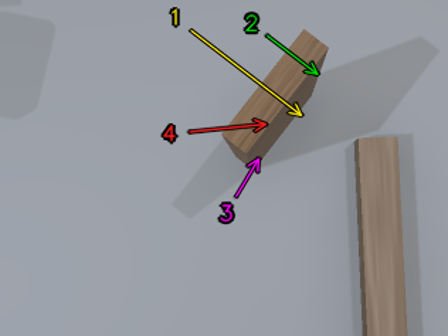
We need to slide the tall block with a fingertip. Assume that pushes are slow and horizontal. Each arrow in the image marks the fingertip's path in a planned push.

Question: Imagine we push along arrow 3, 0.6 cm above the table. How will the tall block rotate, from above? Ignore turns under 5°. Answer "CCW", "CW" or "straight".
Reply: straight
